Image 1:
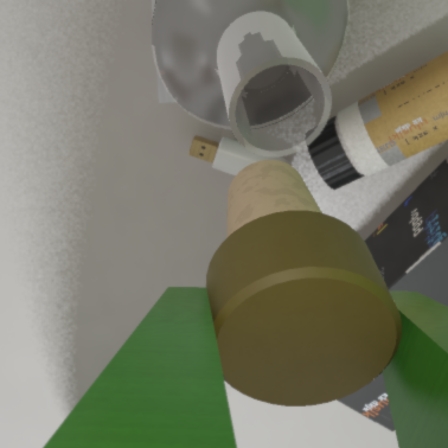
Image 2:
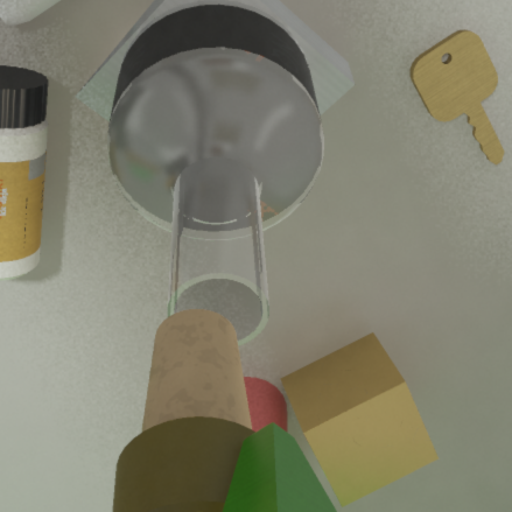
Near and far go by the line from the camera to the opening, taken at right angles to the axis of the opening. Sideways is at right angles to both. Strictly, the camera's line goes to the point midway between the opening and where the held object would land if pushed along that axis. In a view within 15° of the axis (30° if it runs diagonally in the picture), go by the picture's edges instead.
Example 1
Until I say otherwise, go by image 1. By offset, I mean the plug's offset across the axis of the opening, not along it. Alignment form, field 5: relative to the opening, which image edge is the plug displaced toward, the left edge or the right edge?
Left edge
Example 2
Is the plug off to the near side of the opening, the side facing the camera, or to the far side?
far
